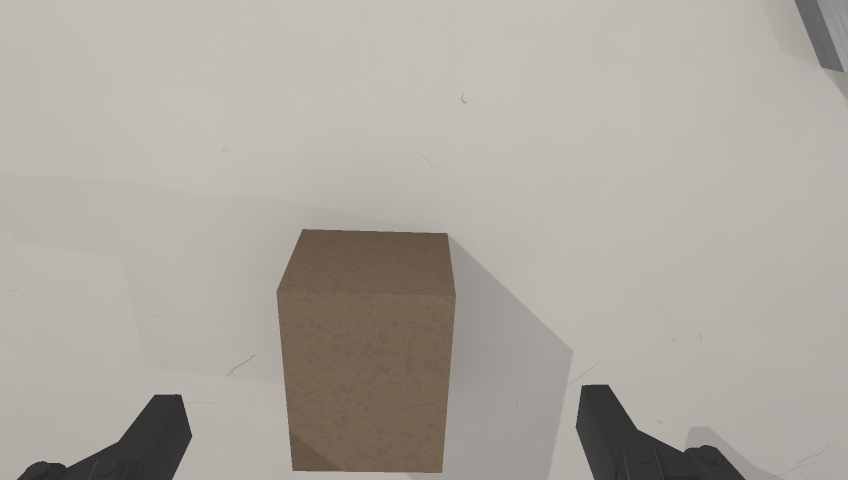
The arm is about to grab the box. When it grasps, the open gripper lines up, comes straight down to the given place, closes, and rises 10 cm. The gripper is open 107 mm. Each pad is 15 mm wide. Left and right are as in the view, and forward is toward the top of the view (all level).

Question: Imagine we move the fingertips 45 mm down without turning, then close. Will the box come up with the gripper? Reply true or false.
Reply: true
